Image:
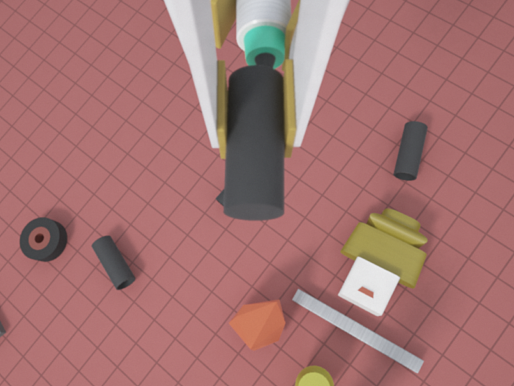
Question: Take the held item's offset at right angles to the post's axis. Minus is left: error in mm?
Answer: -3.0 mm
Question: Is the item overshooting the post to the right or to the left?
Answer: left
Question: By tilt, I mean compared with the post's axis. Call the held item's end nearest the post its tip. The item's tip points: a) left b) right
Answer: b
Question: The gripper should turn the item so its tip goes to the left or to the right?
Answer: So the tip goes to the left.
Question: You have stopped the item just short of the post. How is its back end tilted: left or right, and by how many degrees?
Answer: Left, 1.9°
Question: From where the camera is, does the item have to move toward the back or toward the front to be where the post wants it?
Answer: back
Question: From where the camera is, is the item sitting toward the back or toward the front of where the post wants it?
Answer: front
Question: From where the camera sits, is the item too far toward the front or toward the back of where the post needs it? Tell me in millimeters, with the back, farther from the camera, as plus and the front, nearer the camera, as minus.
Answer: -7.9 mm
